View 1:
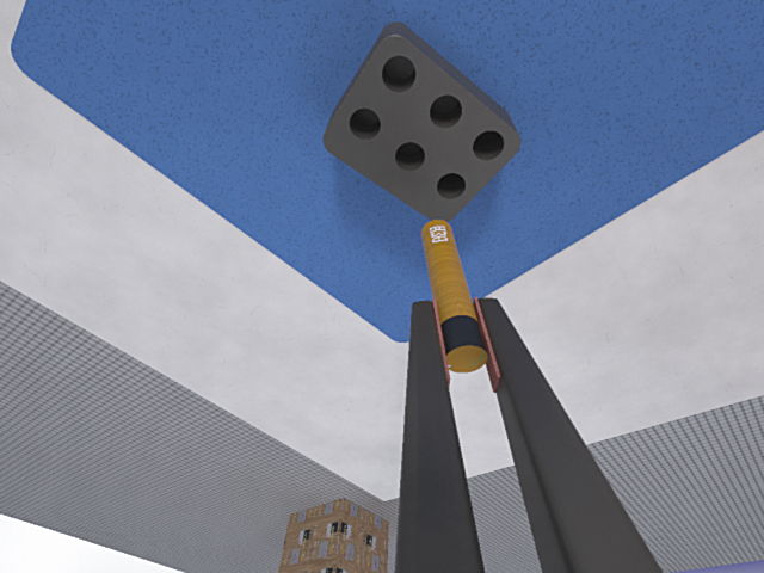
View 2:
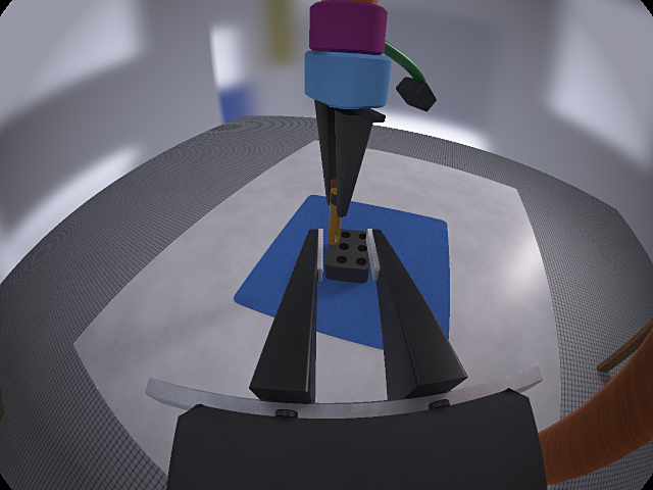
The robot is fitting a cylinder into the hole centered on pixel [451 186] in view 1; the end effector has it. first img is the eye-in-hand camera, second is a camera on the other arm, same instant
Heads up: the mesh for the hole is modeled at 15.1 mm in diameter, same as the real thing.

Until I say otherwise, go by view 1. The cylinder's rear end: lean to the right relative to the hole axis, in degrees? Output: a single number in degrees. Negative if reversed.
5
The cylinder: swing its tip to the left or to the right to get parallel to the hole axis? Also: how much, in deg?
5° right
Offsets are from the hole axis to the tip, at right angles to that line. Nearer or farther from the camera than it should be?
farther
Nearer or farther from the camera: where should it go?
nearer
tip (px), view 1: (436, 232)
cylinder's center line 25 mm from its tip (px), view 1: (443, 264)
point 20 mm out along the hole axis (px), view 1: (454, 206)
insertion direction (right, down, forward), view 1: [0.05, -0.66, 0.75]
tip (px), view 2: (333, 241)
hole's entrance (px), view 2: (341, 259)
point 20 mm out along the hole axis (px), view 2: (342, 248)
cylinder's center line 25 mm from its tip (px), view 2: (334, 226)
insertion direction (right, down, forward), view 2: [0.01, 0.74, 0.67]
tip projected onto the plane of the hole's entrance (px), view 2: (333, 257)
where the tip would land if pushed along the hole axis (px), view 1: (433, 200)
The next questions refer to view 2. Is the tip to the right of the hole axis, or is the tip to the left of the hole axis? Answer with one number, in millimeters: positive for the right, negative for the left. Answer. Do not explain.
-12
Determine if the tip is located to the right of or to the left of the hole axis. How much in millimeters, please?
12 mm left
